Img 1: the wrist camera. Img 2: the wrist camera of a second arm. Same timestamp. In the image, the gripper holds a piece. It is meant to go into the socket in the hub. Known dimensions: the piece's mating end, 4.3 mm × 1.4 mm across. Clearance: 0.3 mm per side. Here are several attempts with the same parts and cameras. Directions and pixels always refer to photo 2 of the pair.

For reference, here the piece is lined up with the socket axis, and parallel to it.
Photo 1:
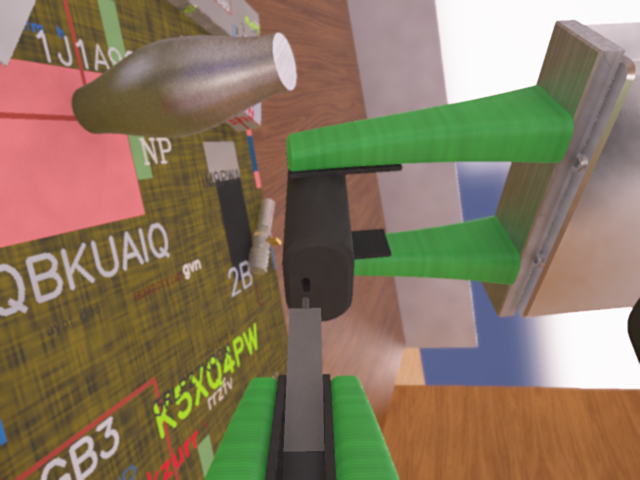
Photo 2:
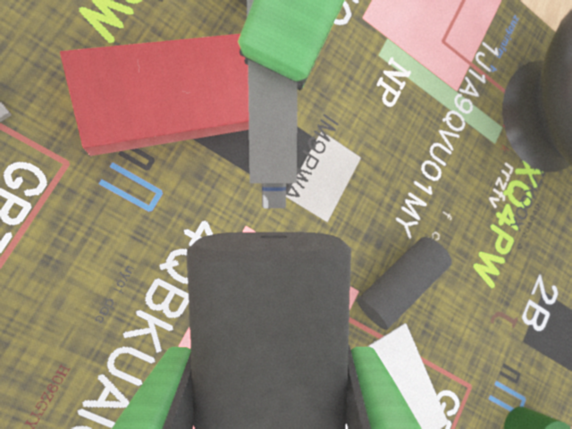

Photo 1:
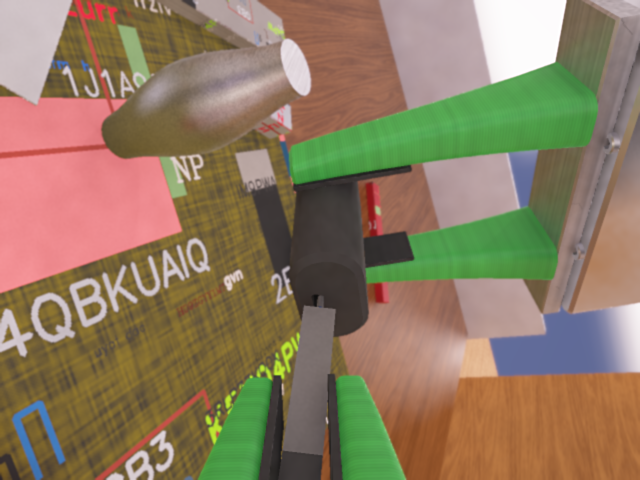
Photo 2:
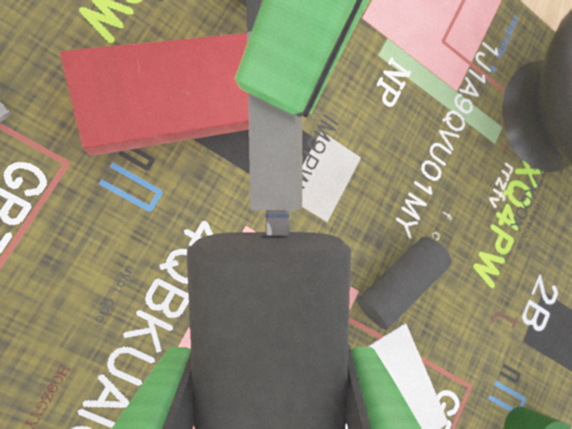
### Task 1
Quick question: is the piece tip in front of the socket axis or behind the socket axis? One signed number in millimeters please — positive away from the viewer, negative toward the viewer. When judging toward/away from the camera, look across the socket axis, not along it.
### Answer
-1
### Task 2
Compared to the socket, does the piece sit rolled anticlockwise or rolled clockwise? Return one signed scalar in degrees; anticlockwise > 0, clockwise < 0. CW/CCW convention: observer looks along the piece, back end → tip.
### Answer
-12
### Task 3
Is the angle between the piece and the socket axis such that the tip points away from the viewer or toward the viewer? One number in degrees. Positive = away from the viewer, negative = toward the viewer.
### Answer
-5
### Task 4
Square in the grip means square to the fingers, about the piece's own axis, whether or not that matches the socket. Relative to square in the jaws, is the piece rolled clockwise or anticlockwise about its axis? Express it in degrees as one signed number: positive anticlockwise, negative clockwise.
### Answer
-4
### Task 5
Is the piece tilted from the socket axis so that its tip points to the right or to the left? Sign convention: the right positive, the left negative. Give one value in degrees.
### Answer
1
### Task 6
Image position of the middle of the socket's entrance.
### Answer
(274, 236)
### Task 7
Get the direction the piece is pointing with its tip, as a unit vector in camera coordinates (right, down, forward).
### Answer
[0.01, 0.99, 0.11]

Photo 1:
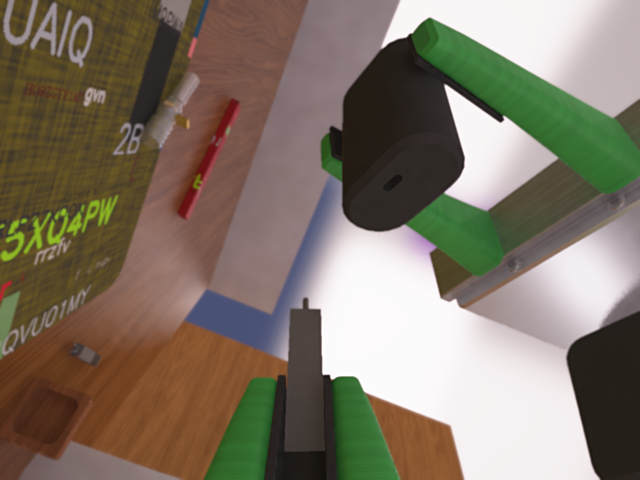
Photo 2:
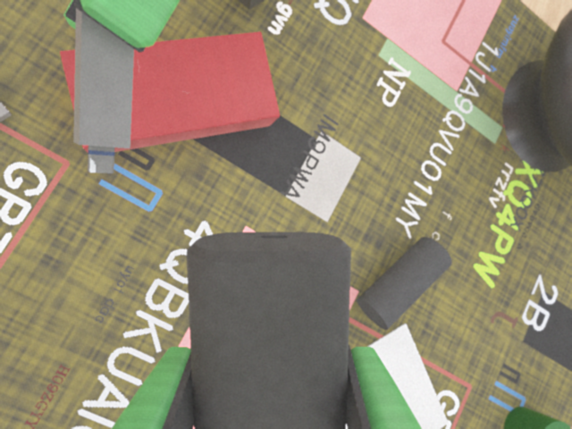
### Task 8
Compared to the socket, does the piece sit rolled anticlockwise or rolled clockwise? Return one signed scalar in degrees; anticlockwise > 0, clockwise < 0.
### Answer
34
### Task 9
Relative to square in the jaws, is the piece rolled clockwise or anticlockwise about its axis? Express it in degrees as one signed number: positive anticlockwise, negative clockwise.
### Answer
-2
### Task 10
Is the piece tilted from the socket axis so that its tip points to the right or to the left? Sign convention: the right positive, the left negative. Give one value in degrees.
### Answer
-6
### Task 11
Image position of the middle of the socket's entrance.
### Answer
(274, 236)
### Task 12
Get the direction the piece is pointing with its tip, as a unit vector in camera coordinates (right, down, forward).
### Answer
[-0.11, 0.98, 0.17]

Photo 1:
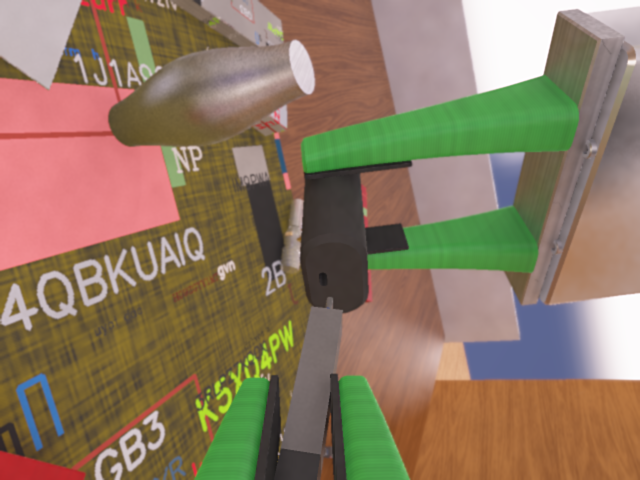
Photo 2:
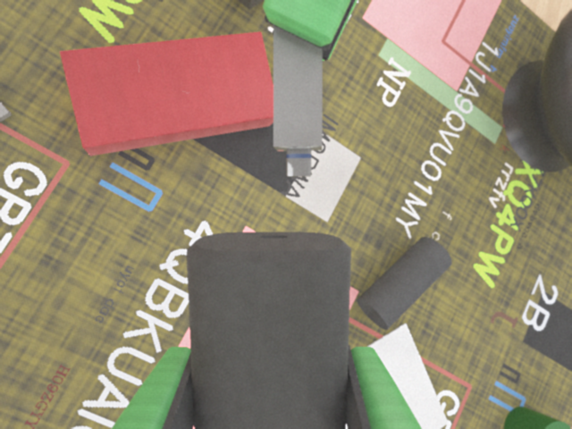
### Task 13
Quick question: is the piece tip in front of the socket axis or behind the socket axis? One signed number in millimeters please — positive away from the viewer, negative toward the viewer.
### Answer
-2
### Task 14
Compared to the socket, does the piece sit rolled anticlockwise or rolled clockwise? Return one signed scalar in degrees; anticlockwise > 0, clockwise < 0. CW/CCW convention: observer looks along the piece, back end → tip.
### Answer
-5
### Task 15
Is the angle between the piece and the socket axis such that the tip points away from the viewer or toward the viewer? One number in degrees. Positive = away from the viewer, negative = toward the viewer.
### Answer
-8
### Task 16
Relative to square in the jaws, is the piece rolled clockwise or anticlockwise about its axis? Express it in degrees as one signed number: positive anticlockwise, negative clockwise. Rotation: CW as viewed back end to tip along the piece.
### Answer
0
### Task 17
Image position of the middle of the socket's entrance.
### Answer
(274, 236)
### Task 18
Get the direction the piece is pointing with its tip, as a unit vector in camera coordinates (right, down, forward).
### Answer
[0.00, 1.00, 0.04]
